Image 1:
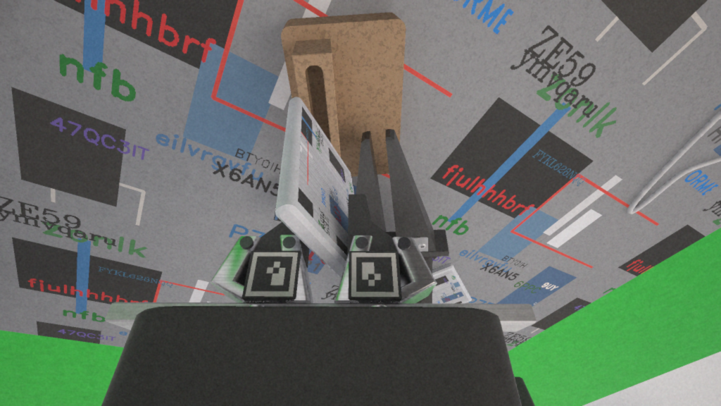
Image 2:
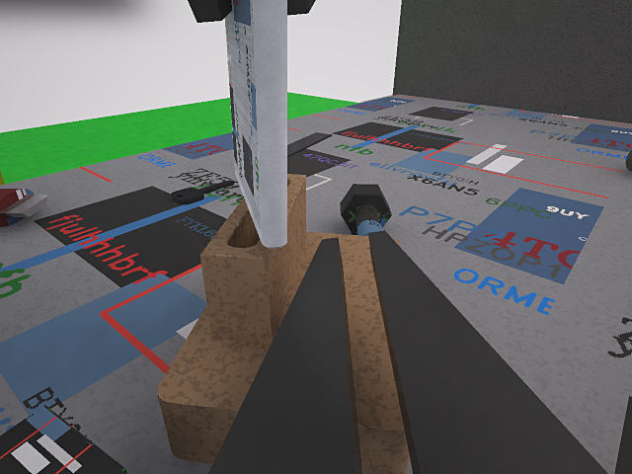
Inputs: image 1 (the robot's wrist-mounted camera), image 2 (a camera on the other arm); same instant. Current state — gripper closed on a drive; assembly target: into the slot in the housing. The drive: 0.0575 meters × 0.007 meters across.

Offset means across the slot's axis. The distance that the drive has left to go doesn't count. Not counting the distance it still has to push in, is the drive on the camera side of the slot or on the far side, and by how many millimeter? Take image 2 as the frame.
On the camera side, 9.0 mm.

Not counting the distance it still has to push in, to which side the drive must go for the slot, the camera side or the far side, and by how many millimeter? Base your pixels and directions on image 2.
To the far side, 9.0 mm.

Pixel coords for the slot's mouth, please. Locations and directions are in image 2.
(264, 205)

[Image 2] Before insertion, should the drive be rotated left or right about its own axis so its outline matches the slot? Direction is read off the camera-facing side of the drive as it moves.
Left

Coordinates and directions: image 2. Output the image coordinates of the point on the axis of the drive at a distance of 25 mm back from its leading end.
(254, 130)

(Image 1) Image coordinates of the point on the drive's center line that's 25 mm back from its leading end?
(324, 165)

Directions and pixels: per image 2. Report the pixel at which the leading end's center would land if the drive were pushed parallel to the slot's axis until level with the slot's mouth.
(257, 217)

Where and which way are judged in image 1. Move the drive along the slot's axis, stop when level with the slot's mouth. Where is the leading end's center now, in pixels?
(322, 137)

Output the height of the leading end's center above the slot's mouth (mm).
3.7 mm

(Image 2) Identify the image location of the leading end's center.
(257, 206)

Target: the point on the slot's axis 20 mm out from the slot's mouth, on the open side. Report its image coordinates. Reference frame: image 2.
(261, 149)

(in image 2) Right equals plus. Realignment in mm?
2.3 mm

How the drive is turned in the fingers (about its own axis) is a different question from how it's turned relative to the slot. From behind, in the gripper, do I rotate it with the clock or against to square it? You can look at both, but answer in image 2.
with

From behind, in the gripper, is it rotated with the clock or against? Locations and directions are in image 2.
against

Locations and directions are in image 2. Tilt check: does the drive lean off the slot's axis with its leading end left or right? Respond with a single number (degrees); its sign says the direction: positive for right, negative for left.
-1.1

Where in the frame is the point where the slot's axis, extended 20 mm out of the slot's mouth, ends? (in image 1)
(320, 139)

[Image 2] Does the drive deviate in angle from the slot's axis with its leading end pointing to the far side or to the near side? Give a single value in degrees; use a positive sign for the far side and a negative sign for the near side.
1.9

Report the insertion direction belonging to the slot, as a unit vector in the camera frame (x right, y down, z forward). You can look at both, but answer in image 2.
[-0.01, 0.88, 0.47]

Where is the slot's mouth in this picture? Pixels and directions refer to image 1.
(320, 122)

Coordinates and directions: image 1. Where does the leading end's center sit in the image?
(322, 140)

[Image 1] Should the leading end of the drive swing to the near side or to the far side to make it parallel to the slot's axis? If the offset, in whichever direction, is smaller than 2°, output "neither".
neither
